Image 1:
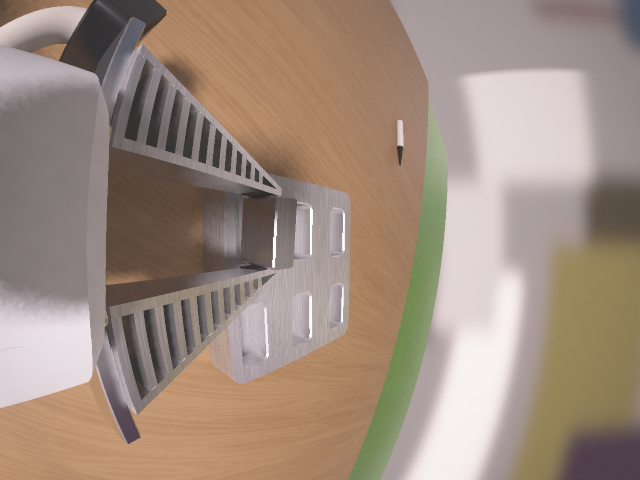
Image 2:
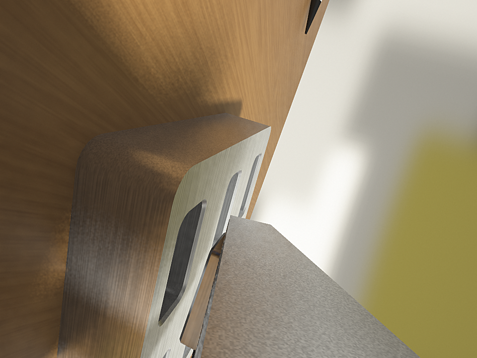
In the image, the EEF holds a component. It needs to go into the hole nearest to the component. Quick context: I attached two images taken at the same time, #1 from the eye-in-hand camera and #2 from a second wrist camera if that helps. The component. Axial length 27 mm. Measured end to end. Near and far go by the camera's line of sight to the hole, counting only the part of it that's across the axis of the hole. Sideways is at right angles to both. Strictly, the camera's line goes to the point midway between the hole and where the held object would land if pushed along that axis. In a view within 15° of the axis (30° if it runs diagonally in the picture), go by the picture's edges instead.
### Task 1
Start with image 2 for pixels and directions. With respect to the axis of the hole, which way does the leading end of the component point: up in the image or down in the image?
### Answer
Up
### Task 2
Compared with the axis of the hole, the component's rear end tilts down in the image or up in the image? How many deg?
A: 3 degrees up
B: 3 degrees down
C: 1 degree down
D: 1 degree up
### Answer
B
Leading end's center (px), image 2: (201, 285)
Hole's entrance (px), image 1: (251, 230)
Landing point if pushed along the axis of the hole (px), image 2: (172, 273)
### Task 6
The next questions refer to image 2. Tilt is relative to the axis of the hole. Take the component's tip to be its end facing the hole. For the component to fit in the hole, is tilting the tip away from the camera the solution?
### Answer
Yes
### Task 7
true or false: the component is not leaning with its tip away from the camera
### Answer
true
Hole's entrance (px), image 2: (183, 262)
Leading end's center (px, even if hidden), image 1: (251, 229)
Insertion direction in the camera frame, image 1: [-0.79, -0.02, 0.62]
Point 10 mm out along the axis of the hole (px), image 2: (211, 273)
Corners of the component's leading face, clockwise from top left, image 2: (224, 232), (195, 314), (178, 340), (209, 250)
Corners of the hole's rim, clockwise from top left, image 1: (239, 195), (264, 198), (264, 262), (238, 265)
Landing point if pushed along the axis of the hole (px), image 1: (241, 230)
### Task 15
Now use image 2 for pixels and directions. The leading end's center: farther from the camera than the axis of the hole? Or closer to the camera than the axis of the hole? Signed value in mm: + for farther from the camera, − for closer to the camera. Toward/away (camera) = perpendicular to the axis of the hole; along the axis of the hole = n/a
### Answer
-6
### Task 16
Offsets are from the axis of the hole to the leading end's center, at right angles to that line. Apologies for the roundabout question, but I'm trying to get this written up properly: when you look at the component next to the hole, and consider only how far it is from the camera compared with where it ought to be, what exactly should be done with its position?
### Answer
Move it farther from the camera
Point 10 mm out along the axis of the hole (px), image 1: (262, 230)
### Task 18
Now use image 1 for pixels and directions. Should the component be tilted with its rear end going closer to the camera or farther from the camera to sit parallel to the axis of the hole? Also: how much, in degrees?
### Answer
0 degrees
